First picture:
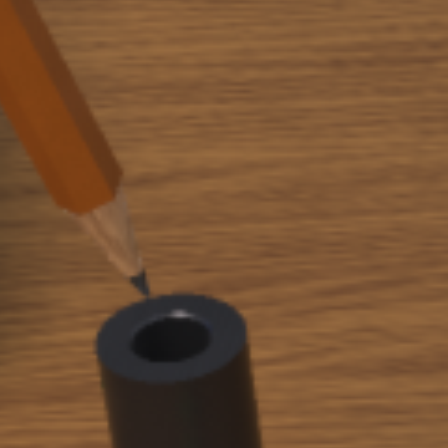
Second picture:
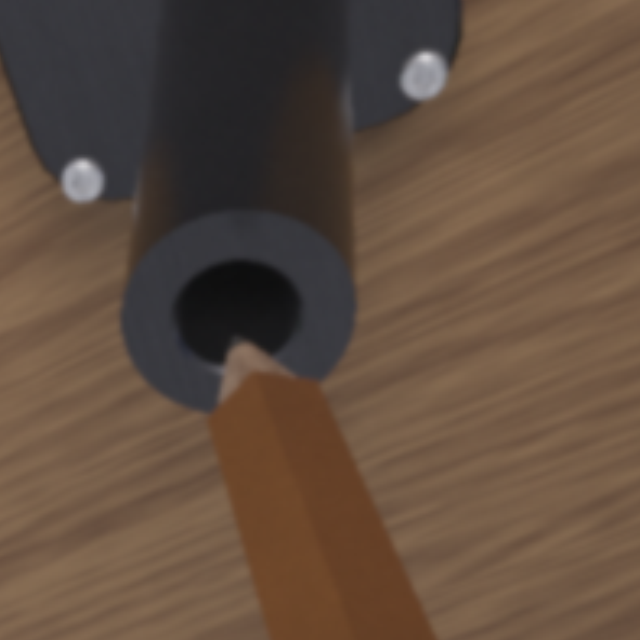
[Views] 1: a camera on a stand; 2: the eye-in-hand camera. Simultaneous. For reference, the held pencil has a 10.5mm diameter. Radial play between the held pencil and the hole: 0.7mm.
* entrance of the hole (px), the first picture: (171, 337)
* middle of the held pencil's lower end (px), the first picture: (147, 295)
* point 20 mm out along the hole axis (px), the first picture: (154, 223)
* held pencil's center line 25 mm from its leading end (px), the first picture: (80, 172)
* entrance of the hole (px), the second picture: (236, 318)
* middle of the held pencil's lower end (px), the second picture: (237, 341)
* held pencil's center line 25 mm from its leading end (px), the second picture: (274, 444)
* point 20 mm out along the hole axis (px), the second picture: (230, 445)
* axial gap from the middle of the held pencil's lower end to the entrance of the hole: 10.1 mm
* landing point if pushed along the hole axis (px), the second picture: (240, 280)
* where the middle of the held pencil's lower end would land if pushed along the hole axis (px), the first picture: (155, 352)
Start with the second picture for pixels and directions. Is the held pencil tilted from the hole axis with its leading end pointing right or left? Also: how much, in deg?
8° left
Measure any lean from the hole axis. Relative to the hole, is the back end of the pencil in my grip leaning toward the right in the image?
Yes
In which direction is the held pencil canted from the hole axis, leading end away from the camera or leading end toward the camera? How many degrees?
15° away
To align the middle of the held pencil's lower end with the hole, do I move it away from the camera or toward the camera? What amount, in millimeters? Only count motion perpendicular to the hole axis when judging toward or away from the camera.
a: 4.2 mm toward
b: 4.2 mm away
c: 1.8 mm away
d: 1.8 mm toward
b
